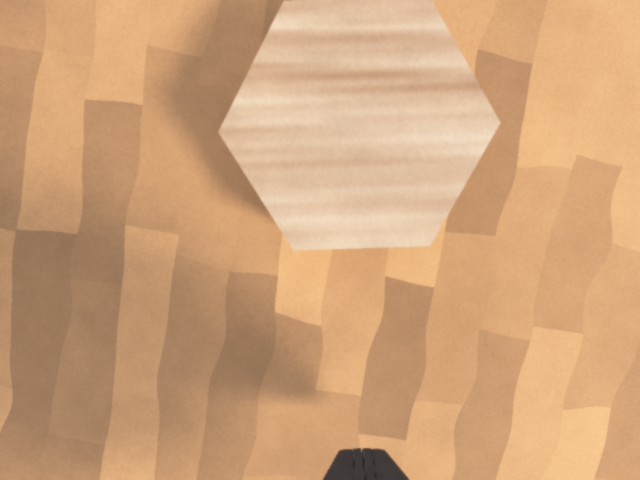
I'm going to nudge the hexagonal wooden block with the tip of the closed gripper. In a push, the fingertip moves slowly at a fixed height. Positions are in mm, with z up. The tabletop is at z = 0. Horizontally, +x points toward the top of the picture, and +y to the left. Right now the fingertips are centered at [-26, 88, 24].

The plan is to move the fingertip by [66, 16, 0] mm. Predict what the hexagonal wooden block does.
It slides, and turns clockwise by about 10° (seen from above).
